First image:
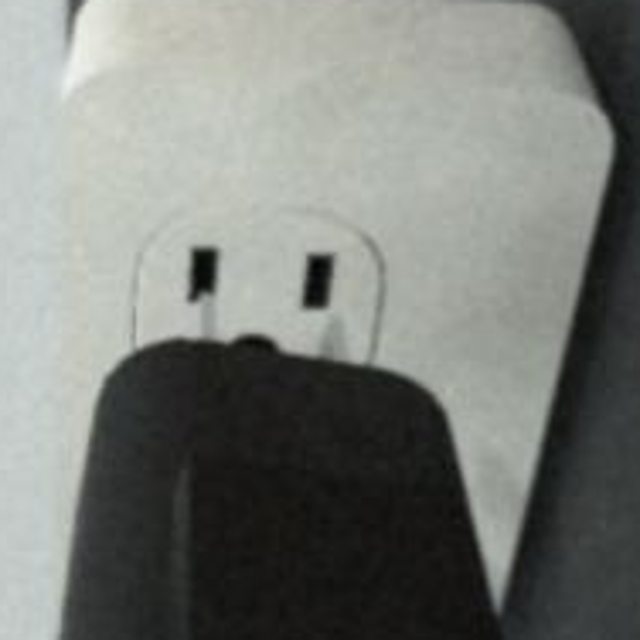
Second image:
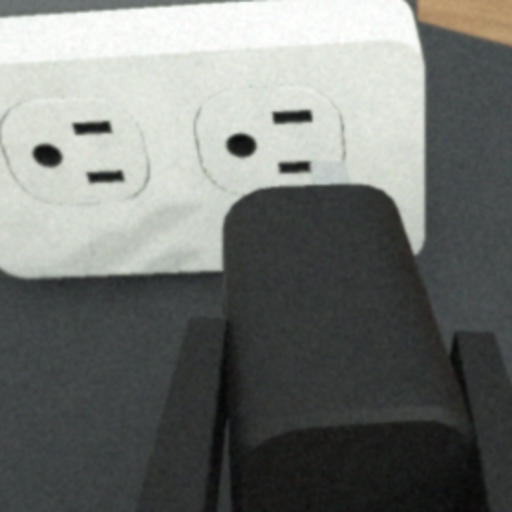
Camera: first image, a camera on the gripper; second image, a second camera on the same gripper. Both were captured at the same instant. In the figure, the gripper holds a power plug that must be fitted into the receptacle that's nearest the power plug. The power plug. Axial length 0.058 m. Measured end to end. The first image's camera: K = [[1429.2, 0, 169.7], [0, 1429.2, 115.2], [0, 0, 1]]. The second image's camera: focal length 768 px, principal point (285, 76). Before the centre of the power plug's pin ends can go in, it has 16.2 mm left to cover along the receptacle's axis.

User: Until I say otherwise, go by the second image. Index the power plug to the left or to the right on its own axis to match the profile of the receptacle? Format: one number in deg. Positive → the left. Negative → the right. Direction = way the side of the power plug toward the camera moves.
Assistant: +7.3
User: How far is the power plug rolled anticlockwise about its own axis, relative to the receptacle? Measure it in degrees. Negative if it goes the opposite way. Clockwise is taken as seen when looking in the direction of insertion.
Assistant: -7.3
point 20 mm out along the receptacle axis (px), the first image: (260, 442)
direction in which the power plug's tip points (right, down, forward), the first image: [0.03, -0.41, 0.91]
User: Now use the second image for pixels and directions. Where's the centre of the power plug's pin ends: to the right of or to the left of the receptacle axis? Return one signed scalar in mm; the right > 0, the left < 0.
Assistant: +5.8
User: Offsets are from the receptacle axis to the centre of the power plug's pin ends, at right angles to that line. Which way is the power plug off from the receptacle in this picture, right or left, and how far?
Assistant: Right, 5.8 mm
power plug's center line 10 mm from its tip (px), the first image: (258, 432)
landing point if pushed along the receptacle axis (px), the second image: (299, 138)
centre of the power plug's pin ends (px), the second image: (297, 191)
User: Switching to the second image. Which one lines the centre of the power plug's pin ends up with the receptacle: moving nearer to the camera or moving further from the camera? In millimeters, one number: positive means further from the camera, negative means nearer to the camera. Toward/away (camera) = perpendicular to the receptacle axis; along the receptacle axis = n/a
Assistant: +1.7
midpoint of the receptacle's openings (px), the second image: (270, 144)
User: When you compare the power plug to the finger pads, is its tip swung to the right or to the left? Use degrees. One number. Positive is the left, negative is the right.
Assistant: +7.7
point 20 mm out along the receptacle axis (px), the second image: (264, 210)
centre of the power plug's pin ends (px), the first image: (255, 371)
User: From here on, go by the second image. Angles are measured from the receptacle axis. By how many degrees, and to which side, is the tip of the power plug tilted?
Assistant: 7.6° to the left
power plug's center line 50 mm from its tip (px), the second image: (341, 440)
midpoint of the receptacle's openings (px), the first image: (257, 314)
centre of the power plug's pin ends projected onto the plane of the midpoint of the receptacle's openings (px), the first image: (253, 272)
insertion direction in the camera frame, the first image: [0.03, -0.53, 0.85]
